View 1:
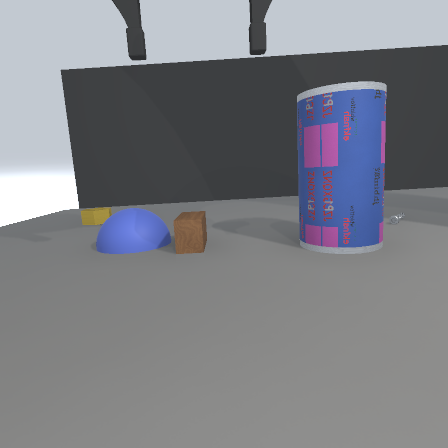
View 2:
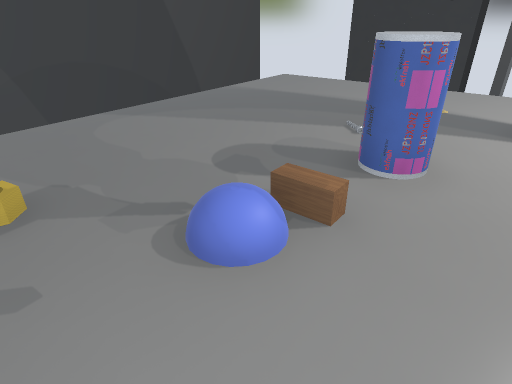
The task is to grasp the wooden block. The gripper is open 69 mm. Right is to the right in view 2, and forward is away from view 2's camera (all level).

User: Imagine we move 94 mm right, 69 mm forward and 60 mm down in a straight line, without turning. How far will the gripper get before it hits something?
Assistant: All the way
